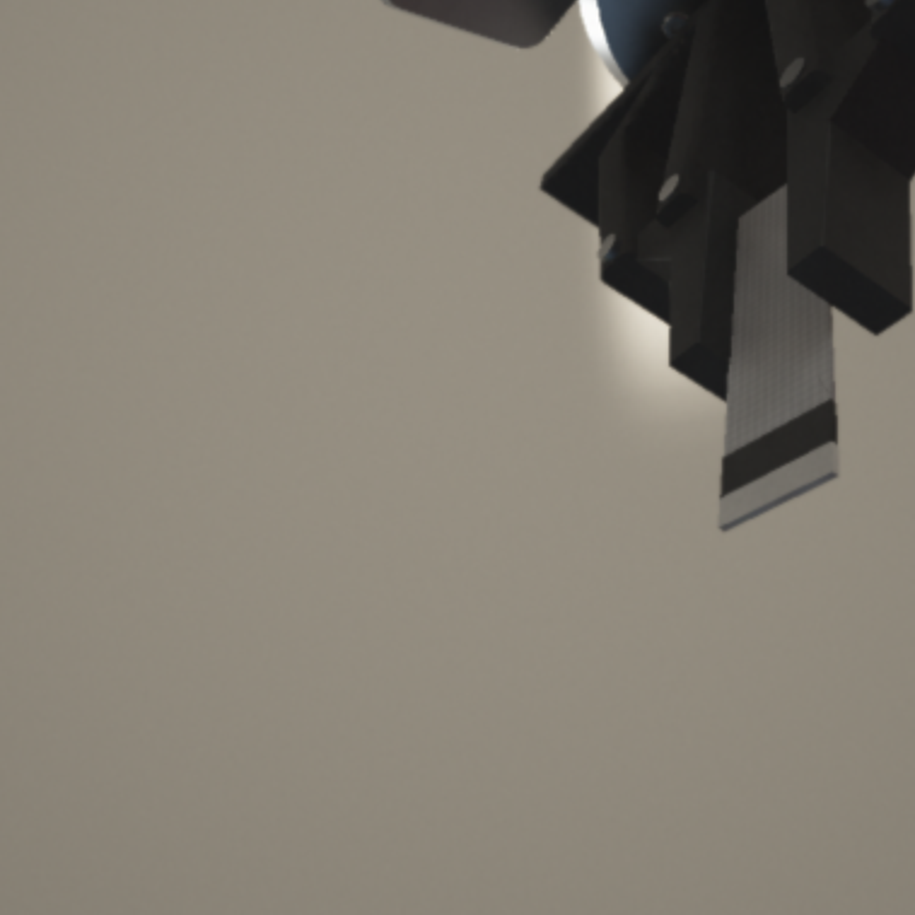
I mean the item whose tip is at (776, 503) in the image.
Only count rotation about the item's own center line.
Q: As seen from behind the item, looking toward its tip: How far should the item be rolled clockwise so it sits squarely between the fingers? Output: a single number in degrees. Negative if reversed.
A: 5
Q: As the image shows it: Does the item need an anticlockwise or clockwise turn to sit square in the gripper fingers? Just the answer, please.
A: anticlockwise
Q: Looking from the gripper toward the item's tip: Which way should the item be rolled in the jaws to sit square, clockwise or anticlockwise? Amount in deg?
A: 5° clockwise
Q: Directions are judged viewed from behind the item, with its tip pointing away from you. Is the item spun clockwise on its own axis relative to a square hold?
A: no
